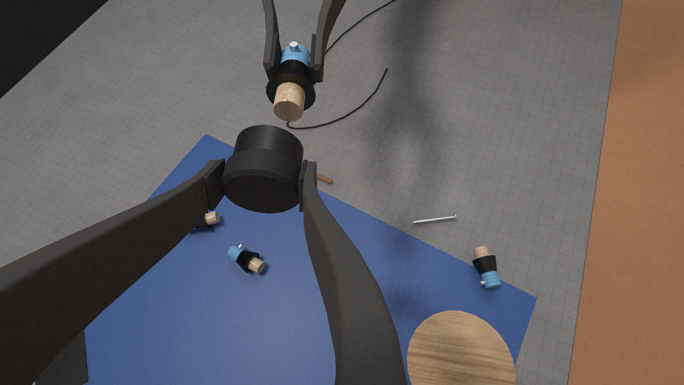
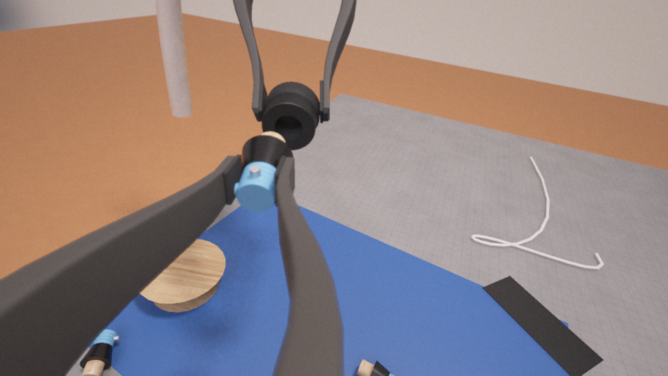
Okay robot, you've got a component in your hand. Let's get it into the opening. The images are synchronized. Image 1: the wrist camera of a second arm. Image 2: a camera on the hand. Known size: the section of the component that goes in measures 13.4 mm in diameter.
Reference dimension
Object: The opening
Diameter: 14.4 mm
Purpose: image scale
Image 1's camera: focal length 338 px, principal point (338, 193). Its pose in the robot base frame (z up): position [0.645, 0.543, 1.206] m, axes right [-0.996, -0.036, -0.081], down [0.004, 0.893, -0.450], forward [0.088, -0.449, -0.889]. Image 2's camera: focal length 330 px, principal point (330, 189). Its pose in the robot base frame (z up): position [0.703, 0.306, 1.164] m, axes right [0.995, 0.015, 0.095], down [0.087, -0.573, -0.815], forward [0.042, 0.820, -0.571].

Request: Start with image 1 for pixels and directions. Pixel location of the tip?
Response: (287, 111)

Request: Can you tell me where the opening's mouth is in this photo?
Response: (270, 147)

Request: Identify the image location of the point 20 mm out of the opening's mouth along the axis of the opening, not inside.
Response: (277, 113)

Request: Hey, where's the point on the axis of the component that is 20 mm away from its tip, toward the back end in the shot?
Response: (293, 81)

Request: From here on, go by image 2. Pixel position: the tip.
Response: (271, 143)

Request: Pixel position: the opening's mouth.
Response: (288, 128)

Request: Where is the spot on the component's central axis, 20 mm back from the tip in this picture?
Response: (264, 169)

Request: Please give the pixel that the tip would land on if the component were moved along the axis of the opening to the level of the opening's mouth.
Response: (277, 123)

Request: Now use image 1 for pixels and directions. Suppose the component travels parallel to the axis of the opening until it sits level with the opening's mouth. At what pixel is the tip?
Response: (282, 144)

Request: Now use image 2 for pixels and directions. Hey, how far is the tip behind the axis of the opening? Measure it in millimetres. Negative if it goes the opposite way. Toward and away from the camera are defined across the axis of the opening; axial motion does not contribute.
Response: -0.6
